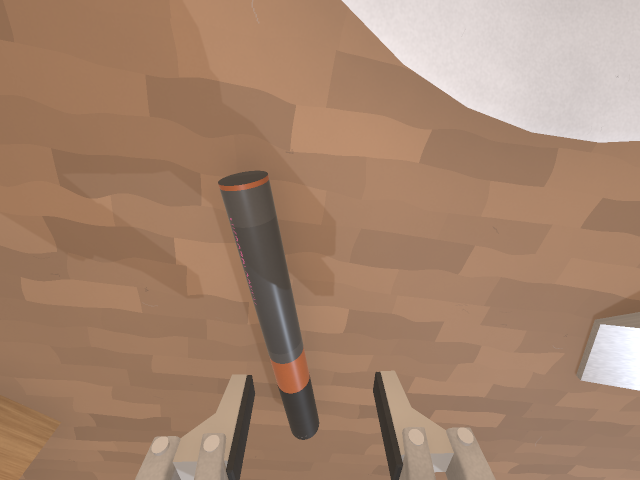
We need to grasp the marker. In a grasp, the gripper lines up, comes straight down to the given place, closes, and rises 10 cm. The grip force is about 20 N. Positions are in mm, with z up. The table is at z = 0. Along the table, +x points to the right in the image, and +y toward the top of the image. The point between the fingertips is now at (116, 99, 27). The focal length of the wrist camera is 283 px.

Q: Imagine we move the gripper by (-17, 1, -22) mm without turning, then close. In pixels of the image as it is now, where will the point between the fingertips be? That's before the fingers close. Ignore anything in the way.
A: (277, 337)

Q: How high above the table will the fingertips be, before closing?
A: 5 mm

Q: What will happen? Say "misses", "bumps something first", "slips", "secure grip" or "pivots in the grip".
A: secure grip
